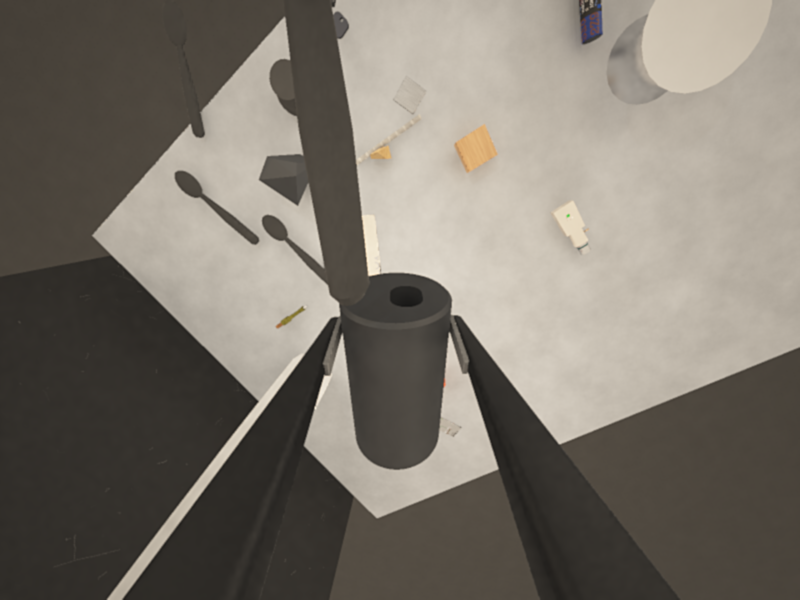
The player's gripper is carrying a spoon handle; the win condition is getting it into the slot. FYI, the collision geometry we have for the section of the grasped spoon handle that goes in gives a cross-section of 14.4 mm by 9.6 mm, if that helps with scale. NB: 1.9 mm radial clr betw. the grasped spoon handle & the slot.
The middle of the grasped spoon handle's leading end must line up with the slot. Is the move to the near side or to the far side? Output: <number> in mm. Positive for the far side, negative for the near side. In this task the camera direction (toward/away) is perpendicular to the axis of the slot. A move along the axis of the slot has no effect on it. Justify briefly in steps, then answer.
Leading end at [351, 299], slot at [406, 295]
Gap along the axis ≈ 10.5 mm
Pushed straight in, it lands at [354, 326]
Its miss has a component of 27.9 px to the near side
Scale that way ≈ 1.39 px/mm
Offset = 27.9 / 1.39 = 20.1 mm
Answer: 20.1
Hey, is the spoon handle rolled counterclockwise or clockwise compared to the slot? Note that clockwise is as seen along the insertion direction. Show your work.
Across its leading end, its midline runs from [344, 297] to [358, 300]
Matched to the slot, that would run from [342, 299] to [360, 298]
So it's rolled about 30° clockwise
Answer: Clockwise
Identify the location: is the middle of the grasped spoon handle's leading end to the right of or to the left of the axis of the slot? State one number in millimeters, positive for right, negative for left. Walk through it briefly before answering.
Leading end at [351, 299], slot at [406, 295]
Gap along the axis ≈ 10.5 mm
Pushed straight in, it lands at [354, 326]
Its miss has a component of 52.7 px left
Scale that way ≈ 2.69 px/mm
Offset = 52.7 / 2.69 = 19.6 mm
Answer: -19.6
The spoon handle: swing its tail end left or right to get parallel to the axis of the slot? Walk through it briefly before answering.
Leading end at [351, 299]
50 mm back along its center line: [324, 114]
If it were straight, that would be at [333, 113]
The difference has a component of 8.8 px left
At about 4.3 px/mm, that's 8.8 / 4.3 = 2.0 mm
Its tail end leans asin(2.0 / 50) = 2° that way, so its leading end points right
Answer: Right
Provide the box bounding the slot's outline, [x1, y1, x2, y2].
[389, 285, 423, 307]
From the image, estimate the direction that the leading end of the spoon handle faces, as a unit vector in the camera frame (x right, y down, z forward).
[0.04, 0.87, 0.49]
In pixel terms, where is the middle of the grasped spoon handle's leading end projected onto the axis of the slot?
[406, 272]
